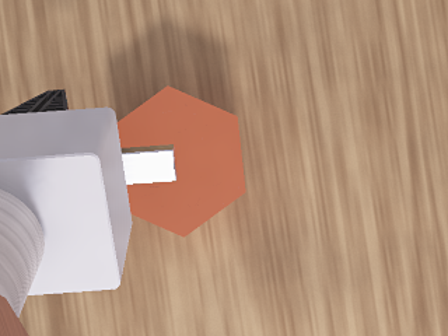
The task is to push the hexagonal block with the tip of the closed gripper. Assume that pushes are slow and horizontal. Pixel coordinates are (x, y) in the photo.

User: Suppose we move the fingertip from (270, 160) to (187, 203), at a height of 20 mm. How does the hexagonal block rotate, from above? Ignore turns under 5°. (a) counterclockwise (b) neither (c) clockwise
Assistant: c

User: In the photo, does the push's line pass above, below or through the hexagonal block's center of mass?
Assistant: Below it

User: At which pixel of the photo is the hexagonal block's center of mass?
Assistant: (178, 161)
